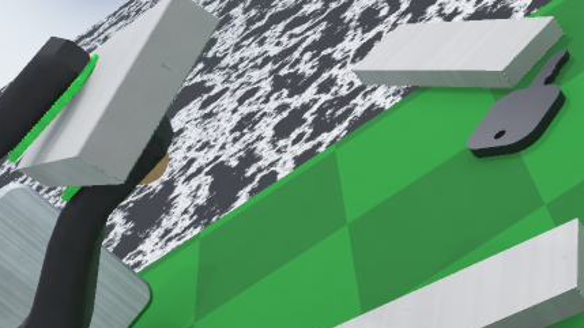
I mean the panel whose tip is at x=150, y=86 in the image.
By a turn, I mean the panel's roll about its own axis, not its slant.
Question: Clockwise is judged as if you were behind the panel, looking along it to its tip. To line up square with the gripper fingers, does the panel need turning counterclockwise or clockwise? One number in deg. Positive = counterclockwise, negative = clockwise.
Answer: 8

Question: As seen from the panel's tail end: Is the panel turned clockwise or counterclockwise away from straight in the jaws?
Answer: Clockwise
